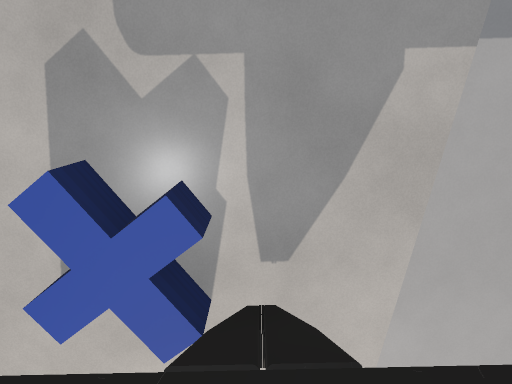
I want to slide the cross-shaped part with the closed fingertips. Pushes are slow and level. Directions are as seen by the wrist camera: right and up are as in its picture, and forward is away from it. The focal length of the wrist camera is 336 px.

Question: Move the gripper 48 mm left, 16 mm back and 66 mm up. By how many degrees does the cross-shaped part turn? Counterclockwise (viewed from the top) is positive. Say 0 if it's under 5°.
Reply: 51

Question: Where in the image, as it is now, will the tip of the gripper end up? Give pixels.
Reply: (131, 159)

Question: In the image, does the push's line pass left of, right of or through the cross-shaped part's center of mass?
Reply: Right of it
